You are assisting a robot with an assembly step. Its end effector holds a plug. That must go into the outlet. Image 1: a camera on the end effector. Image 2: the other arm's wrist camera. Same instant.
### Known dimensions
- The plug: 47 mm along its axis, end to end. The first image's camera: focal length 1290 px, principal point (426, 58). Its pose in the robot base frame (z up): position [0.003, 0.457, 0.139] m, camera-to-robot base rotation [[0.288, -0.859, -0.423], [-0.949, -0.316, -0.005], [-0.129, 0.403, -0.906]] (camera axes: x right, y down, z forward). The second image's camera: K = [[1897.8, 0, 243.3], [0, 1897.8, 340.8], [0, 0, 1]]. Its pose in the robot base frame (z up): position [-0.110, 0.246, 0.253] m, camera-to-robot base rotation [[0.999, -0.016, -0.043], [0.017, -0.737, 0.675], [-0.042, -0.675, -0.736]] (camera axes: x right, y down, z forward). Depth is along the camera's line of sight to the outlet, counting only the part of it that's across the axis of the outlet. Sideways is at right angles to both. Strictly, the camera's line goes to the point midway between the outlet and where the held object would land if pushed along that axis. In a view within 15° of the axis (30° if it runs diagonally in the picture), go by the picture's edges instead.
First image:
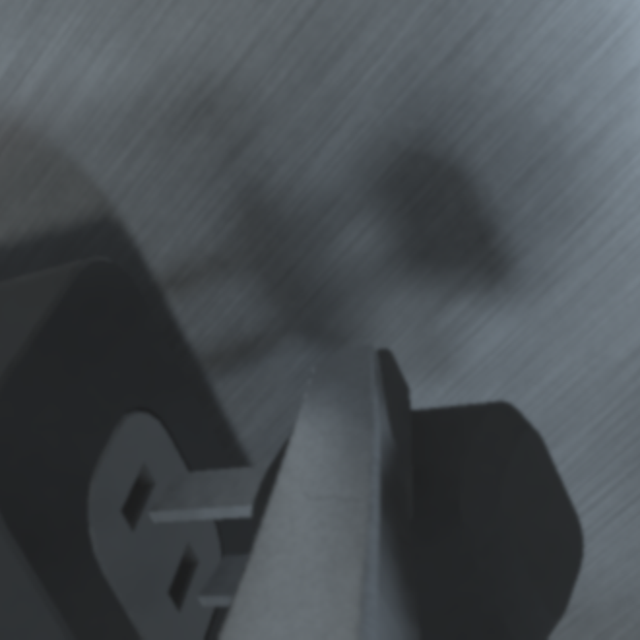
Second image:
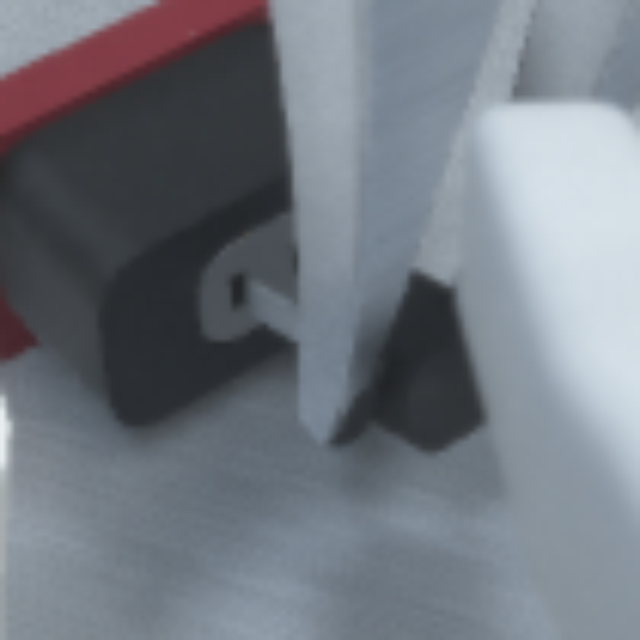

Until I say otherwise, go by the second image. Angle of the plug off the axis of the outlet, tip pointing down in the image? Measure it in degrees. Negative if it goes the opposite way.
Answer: 9.2

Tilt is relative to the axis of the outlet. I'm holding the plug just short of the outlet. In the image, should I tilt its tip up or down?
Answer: Up

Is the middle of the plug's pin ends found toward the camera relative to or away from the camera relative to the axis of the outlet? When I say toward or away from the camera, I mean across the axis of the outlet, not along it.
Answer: Toward

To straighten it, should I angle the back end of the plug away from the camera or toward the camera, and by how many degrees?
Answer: Away from the camera, 10.5 degrees

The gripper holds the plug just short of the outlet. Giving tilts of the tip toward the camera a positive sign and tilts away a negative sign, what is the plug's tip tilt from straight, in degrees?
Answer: -10.5°

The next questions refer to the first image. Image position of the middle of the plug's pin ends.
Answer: (187, 539)

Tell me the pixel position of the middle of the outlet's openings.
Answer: (161, 537)

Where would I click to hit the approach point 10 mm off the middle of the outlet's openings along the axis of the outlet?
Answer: (236, 521)

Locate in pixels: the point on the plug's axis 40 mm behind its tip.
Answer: (486, 524)

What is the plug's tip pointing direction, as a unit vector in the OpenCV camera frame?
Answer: [-0.85, 0.22, 0.48]

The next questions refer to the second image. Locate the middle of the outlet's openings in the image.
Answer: (269, 273)

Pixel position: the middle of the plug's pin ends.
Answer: (283, 281)

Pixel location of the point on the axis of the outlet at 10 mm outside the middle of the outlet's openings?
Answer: (306, 307)

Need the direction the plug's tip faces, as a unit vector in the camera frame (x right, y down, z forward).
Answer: [-0.61, -0.37, 0.70]

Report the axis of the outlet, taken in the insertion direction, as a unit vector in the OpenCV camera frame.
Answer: [-0.60, -0.57, 0.56]

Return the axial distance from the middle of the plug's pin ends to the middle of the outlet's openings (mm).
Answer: 3.9 mm

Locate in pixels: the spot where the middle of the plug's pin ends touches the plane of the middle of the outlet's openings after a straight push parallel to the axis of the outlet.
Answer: (268, 268)

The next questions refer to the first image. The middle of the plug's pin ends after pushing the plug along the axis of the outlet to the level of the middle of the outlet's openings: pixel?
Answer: (157, 545)

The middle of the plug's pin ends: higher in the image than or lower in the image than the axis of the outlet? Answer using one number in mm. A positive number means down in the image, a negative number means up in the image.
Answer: 0.9

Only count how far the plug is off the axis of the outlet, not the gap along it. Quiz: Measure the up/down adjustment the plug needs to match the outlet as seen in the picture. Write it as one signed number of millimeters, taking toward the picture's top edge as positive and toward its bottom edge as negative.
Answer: +0.9 mm
